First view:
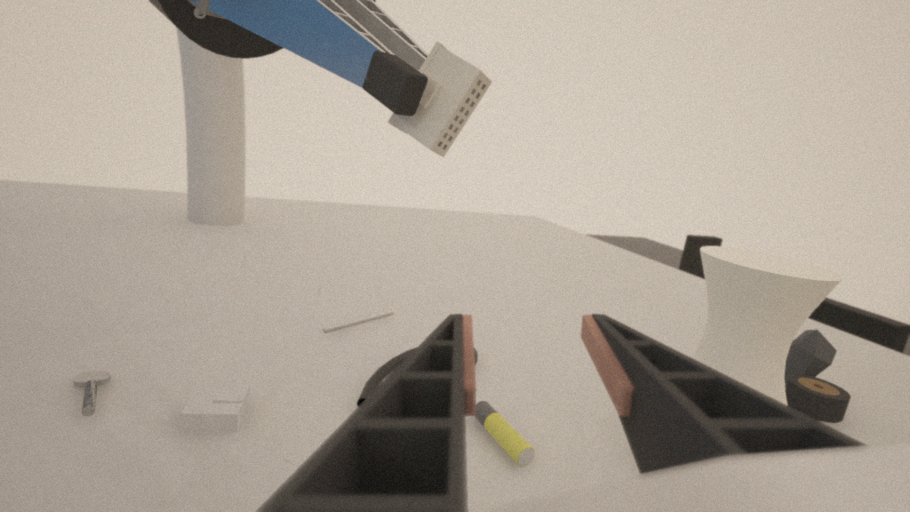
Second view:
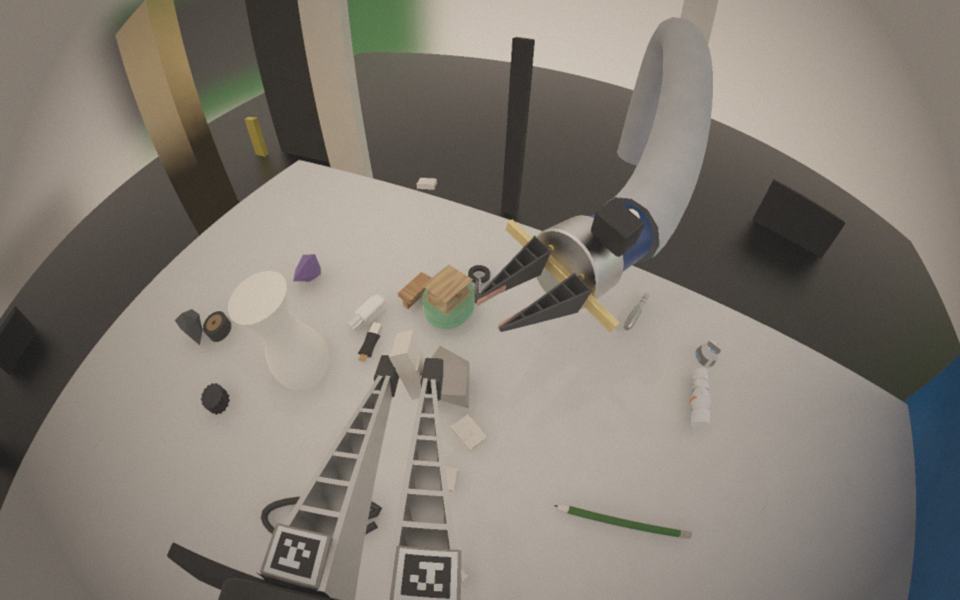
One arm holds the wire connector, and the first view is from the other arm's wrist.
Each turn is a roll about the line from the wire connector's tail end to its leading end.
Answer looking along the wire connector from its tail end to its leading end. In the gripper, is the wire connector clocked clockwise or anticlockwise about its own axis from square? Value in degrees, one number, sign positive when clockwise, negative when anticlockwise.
-18.3

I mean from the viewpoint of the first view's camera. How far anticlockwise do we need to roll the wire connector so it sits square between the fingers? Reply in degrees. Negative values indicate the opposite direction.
18.3

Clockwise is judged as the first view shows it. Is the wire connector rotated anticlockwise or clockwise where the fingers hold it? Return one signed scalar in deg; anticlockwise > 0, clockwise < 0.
-18.3
